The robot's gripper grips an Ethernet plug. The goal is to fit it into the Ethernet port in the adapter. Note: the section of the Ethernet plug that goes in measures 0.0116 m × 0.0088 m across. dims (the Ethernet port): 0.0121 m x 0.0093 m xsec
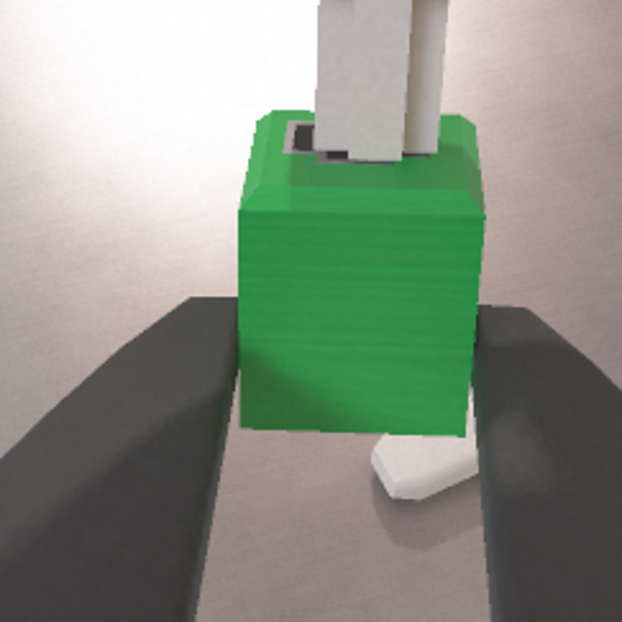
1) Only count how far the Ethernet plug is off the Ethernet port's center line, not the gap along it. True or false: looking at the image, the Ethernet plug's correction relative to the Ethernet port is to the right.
False

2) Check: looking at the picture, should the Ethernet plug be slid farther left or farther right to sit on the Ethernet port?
Farther left

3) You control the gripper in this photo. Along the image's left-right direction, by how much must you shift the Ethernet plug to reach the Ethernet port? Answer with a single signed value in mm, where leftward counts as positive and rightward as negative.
+1.8 mm
